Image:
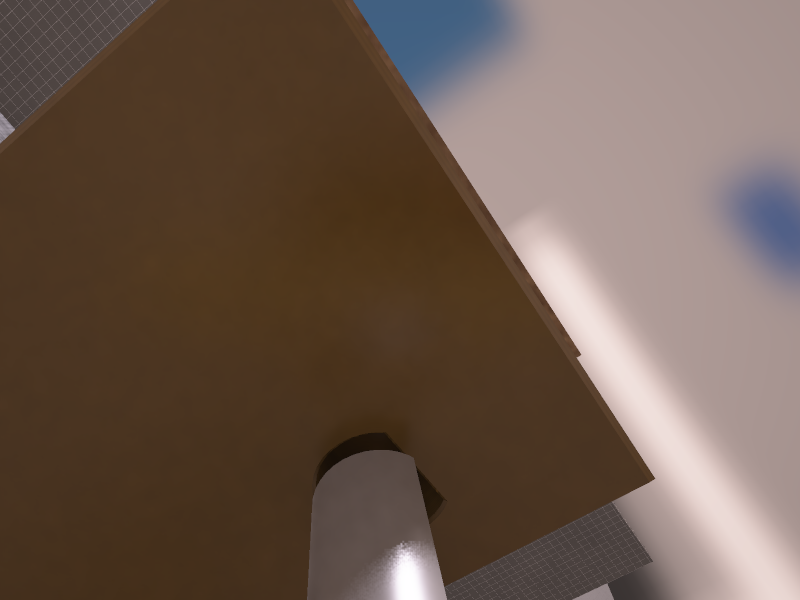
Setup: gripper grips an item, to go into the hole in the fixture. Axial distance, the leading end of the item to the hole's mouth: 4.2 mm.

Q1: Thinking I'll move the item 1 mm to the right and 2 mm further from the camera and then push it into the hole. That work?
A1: Not yet. Tilt the item's back end 5 deg to the left and 4 deg further from the camera, pivoting on its tip. Roll it 37 deg anticlockwise, as seen from its back end. Then make that move, and push it straight in.
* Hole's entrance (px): [381, 488]
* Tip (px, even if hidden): [376, 500]
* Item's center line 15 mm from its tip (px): [386, 591]
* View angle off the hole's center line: 43 deg
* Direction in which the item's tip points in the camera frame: [-0.12, -0.33, 0.94]
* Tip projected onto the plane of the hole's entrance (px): [376, 479]
